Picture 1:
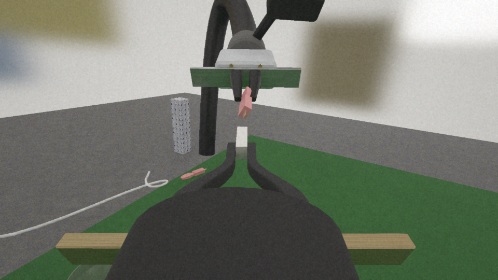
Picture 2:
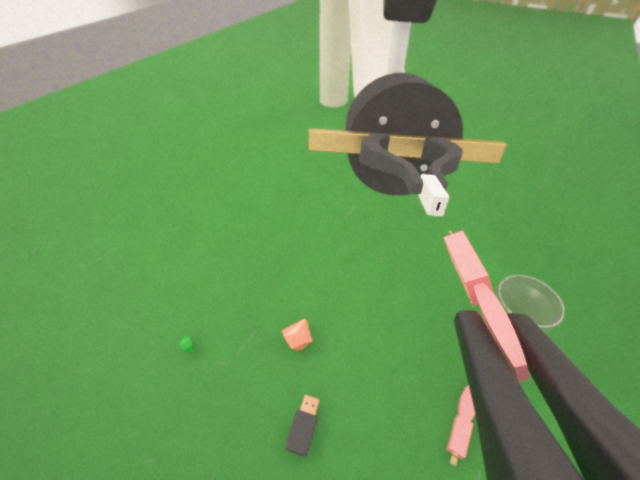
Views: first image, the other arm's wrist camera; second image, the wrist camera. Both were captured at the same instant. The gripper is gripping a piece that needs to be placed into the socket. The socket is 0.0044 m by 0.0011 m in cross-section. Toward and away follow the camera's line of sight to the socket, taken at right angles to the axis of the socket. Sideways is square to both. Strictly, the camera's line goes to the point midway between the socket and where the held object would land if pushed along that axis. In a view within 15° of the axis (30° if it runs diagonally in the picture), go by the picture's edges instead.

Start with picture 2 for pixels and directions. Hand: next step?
Twist the piece 30.0° clockwise, as seen from its tail end. Move the piece 1 mm right and 1 mm away from the camera. Then guide it straight in.
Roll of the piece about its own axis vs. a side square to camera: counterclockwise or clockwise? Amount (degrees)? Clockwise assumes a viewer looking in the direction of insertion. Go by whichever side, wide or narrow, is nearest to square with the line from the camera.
Hard to tell from this view: somewhere between 22.0° clockwise and 10.0° counterclockwise. I'd look again from closer, or from another side.
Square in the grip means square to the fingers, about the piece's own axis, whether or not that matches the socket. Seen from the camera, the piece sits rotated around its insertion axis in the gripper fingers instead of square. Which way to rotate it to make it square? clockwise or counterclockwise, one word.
clockwise
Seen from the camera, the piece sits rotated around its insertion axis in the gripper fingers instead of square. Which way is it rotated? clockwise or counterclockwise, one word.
counterclockwise
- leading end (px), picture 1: [244, 116]
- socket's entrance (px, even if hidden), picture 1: [242, 132]
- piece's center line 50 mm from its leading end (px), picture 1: [246, 93]
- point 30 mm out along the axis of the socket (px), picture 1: [243, 113]
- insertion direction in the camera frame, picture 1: [0.00, 0.57, -0.82]
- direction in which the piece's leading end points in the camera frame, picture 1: [-0.01, 0.57, -0.82]
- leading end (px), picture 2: [451, 234]
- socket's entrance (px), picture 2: [438, 206]
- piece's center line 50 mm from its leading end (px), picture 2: [504, 338]
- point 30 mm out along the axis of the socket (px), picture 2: [459, 244]
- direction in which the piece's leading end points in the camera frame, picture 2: [0.06, -0.56, 0.83]
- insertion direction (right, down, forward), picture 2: [0.04, -0.56, 0.83]
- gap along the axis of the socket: 24 mm
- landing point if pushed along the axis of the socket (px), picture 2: [435, 206]
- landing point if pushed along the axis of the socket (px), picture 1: [244, 132]
